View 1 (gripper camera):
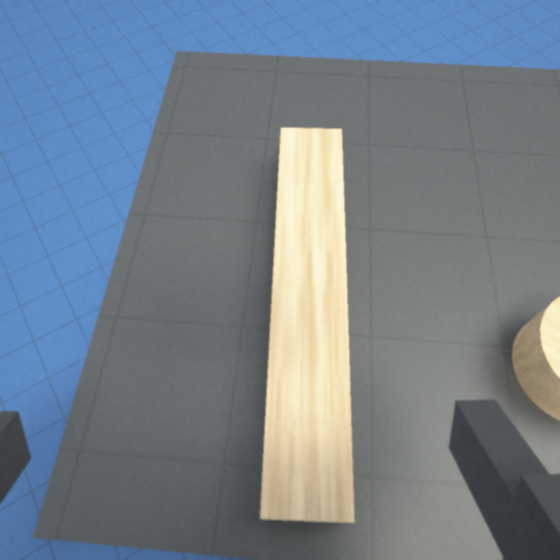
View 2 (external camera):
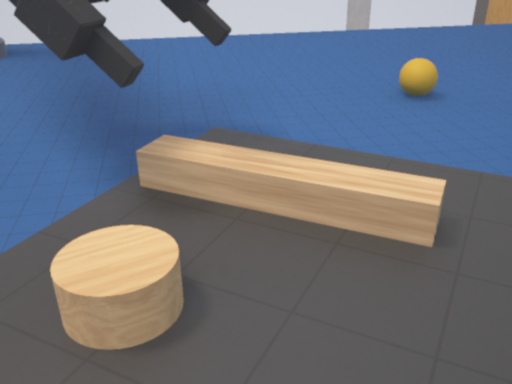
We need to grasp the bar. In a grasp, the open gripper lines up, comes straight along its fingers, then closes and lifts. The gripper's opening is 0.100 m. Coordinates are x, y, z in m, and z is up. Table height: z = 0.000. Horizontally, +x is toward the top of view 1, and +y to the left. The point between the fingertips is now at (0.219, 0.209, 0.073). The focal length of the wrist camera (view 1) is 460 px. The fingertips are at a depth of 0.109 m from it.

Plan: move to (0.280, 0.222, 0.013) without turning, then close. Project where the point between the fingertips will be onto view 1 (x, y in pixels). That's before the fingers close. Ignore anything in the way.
(224, 302)

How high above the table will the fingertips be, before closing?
0.013 m

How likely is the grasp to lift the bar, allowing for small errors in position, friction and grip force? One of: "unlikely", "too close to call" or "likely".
too close to call
